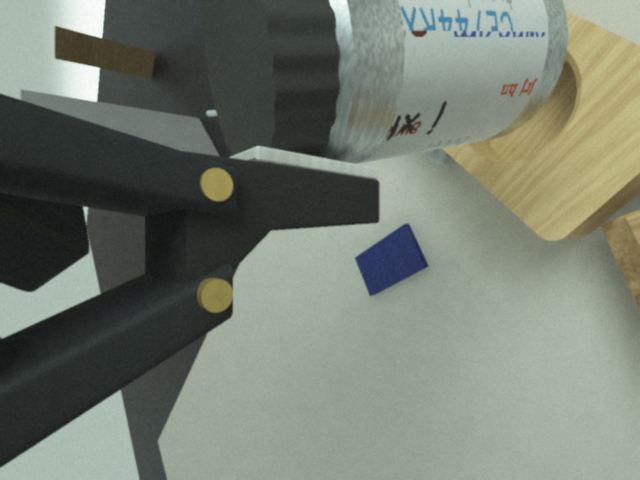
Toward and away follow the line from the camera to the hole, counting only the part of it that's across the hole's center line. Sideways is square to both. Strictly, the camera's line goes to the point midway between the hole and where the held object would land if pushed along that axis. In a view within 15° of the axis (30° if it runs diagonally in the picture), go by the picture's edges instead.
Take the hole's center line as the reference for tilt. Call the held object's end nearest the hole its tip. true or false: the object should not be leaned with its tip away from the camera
false
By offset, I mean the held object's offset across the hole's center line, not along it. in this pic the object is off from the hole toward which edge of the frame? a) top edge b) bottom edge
a
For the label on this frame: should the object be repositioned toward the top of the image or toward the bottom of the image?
Bottom
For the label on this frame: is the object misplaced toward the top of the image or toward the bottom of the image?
Top
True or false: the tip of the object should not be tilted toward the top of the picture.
True
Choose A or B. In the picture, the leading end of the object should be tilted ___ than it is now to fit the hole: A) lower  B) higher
A
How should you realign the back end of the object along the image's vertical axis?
Tilt it up
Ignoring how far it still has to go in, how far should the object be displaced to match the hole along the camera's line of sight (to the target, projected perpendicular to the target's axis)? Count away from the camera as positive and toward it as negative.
+13 mm
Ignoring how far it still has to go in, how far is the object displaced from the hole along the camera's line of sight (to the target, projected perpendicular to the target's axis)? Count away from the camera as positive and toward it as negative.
-13 mm
